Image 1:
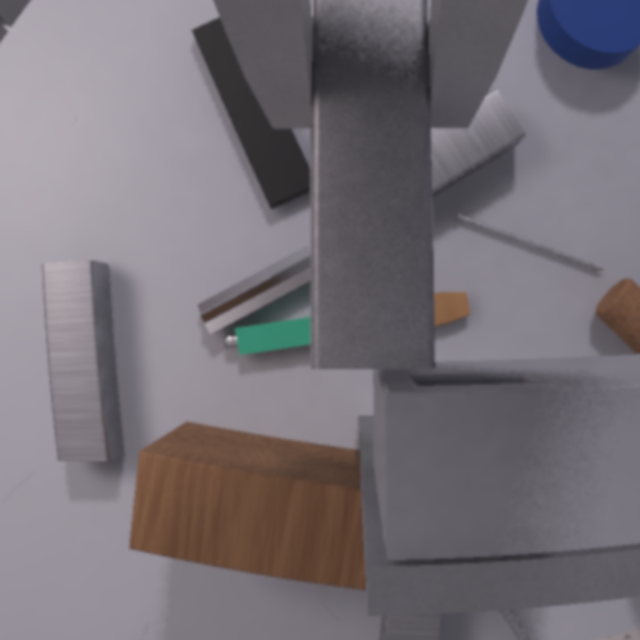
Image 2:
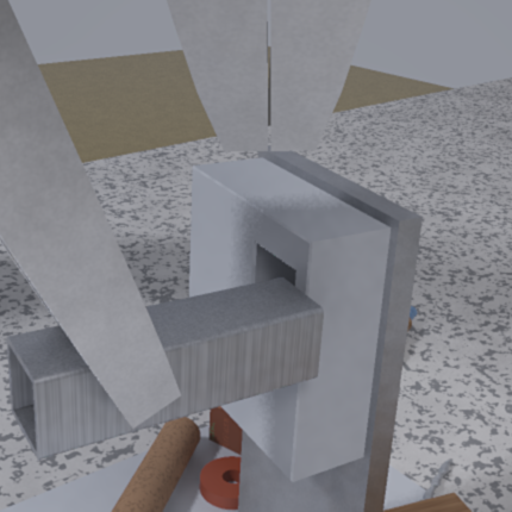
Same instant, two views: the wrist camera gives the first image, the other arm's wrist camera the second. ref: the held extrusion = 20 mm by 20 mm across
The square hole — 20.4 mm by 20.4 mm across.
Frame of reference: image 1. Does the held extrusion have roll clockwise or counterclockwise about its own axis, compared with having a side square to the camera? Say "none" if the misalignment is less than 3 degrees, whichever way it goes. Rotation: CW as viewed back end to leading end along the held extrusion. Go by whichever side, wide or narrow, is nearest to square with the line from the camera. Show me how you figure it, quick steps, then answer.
Across its leading end, its midline runs from [314, 365] to [431, 364]
Square to the camera, that would run from [314, 365] to [431, 364]
So it's rolled about 0°
Final answer: none
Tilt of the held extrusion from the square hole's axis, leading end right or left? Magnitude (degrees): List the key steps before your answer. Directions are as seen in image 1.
Leading end at [373, 365]
50 mm back along its center line: [370, 82]
If it were straight, that would be at [372, 81]
The difference has a component of 1.5 px left
At about 5.56 px/mm, that's 1.5 / 5.56 = 0.3 mm
Its back end leans asin(0.3 / 50) = 0° that way
Final answer: 0 degrees
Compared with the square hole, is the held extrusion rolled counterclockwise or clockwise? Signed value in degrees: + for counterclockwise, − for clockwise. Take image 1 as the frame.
-1
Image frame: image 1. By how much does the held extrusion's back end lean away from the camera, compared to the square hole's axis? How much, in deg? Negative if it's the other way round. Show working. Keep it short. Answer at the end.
If it were straight, the held extrusion would be seen about 86° from end-on
It's seen about 87° from end-on
Its back end leans 87 - 86 = 1° away from the camera, so its leading end points towards the camera
Final answer: 1
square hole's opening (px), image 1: [476, 379]
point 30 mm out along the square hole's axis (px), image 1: [473, 205]
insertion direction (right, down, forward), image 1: [0.01, 0.99, -0.14]
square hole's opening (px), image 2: [271, 291]
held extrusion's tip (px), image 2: [298, 326]
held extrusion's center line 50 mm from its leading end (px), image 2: [110, 374]
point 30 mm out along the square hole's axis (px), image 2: [169, 313]
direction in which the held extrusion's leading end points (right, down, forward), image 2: [0.84, -0.16, 0.52]
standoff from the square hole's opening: 2.5 mm
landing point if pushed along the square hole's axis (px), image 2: [306, 324]
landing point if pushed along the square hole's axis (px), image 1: [373, 380]
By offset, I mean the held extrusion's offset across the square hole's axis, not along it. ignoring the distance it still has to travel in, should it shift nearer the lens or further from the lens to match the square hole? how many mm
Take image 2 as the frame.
further from the lens, 14.3 mm
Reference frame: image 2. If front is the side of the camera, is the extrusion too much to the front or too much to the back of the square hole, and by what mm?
Too much to the front, 14.3 mm.
